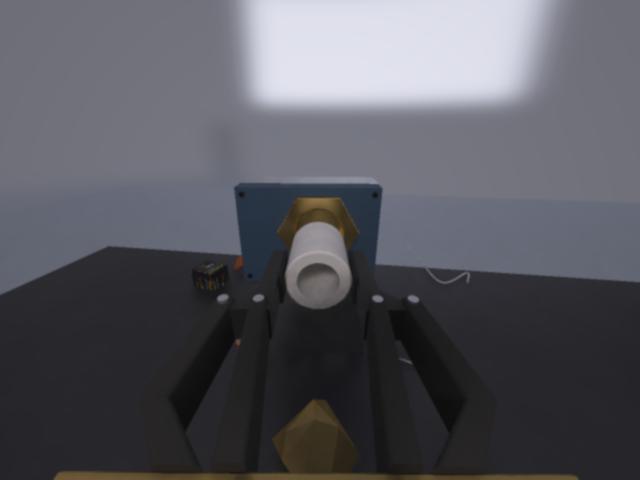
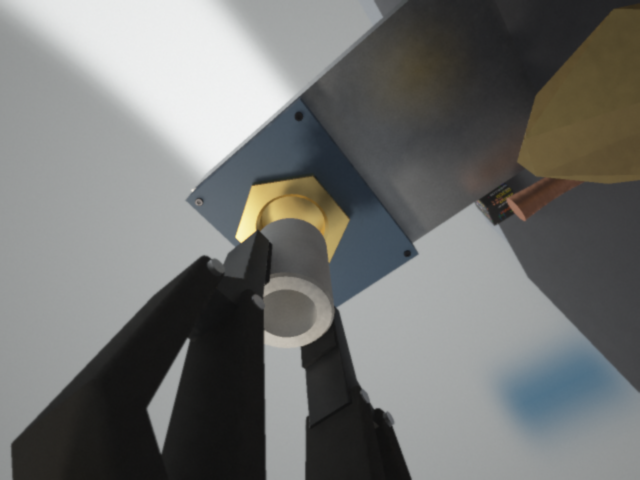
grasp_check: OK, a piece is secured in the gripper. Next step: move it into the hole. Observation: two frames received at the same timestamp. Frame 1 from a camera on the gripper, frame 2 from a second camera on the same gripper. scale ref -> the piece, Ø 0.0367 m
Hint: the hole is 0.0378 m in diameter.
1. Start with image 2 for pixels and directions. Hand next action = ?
It's lined up and straight, so guide it straight in.
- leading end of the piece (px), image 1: (318, 246)
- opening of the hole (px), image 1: (318, 233)
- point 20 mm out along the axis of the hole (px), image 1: (318, 243)
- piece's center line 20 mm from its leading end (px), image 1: (318, 258)
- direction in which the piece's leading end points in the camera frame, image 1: [0.00, -0.37, 0.93]
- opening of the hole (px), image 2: (292, 228)
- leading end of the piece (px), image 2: (290, 251)
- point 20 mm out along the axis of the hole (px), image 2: (291, 245)
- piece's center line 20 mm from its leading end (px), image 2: (289, 273)
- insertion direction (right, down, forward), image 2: [-0.04, -0.46, 0.89]
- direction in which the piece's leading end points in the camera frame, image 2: [-0.04, -0.46, 0.89]
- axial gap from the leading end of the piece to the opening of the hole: 26 mm
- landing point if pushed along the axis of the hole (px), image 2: (292, 228)
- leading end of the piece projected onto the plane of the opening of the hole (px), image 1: (318, 233)
